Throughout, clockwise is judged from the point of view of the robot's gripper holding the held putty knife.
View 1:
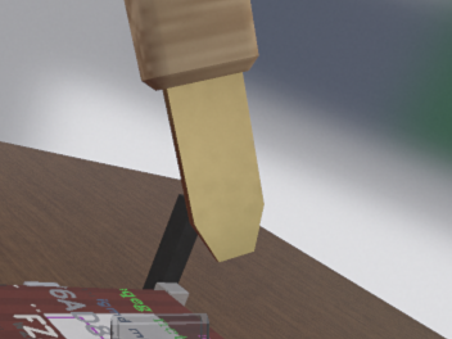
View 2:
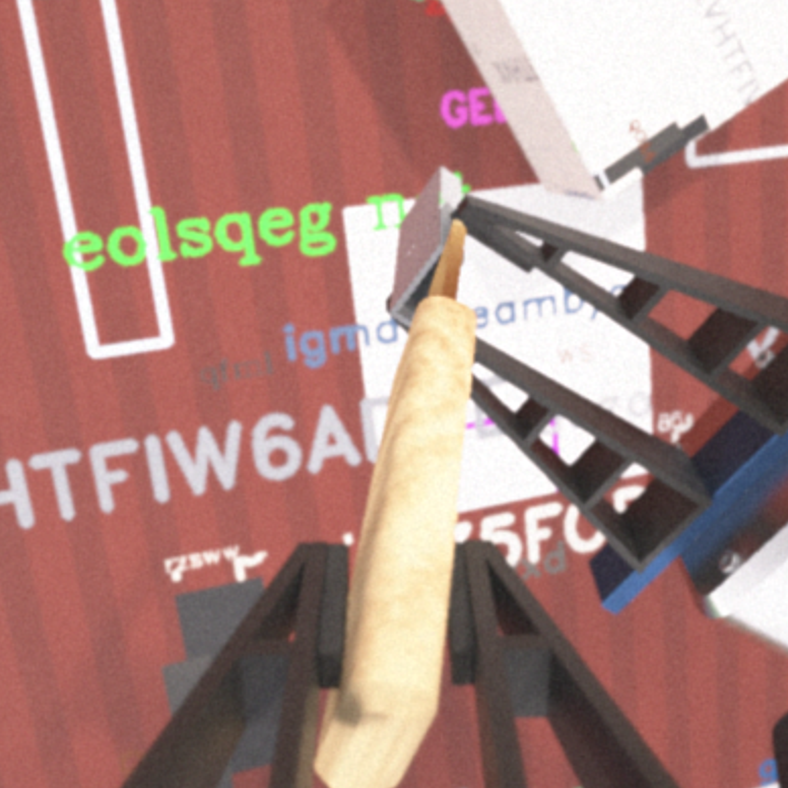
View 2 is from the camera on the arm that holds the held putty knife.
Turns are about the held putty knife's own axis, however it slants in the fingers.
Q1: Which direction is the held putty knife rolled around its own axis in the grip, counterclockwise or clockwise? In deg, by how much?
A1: clockwise, 15 deg
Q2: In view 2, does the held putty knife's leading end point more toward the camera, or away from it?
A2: away
